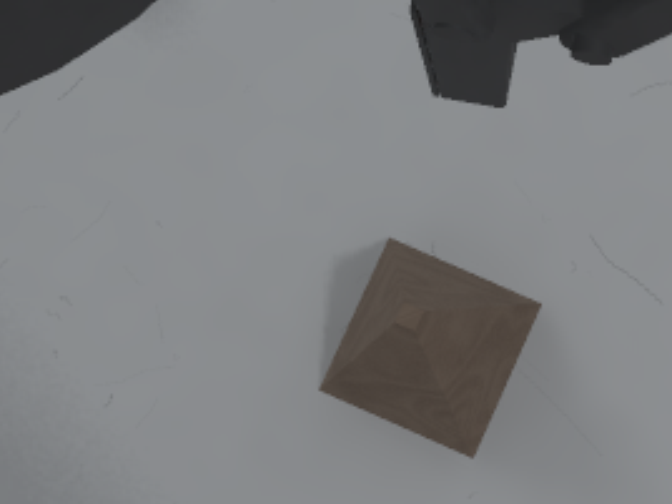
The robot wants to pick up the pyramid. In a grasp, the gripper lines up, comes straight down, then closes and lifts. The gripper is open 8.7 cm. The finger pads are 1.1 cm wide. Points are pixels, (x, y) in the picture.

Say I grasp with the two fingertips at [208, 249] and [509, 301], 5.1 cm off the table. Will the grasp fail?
No.
